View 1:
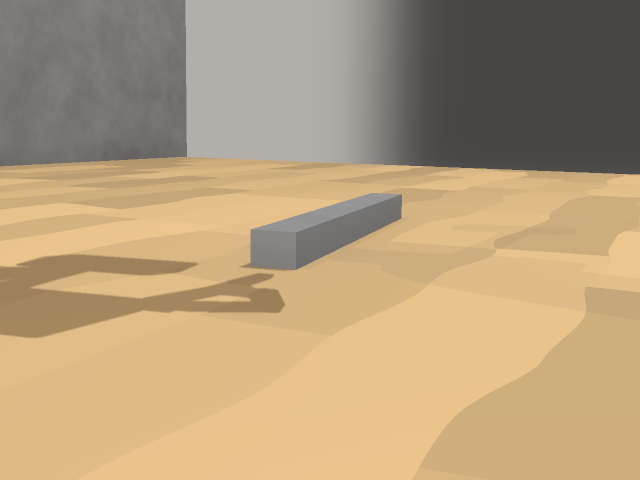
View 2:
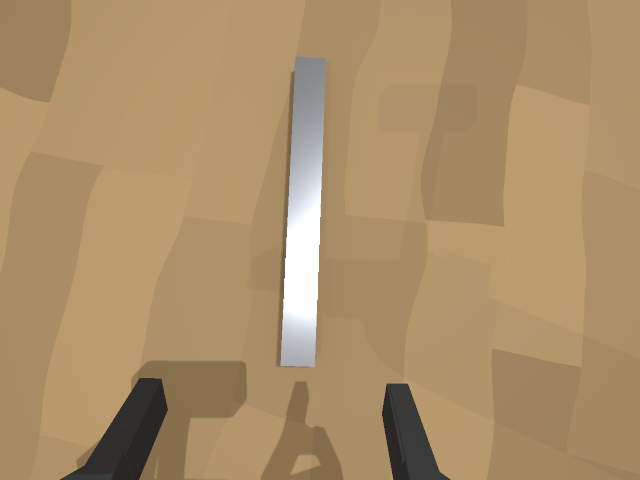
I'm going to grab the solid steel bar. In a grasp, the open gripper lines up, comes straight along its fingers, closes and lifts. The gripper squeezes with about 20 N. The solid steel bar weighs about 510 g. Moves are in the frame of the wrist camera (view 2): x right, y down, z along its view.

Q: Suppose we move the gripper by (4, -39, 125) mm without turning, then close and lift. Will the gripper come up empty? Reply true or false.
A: false

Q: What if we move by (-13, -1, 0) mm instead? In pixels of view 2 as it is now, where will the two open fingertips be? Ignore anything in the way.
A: (124, 390) and (343, 394)

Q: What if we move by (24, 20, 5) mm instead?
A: (247, 449) and (456, 452)

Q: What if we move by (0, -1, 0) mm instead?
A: (164, 390) and (384, 394)
